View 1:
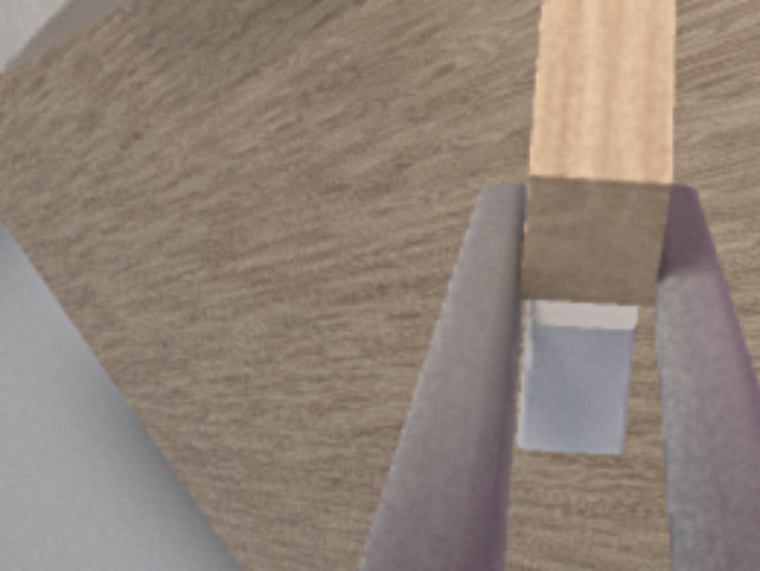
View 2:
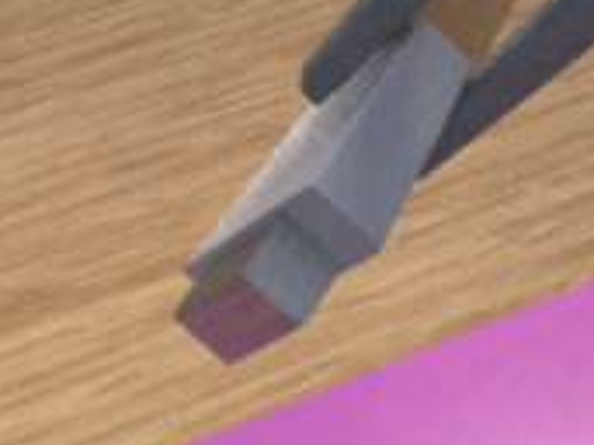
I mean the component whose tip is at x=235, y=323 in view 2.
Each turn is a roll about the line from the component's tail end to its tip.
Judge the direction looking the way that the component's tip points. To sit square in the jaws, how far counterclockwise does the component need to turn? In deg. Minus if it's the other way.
3
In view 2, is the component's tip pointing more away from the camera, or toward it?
Toward
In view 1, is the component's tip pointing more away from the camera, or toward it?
Away
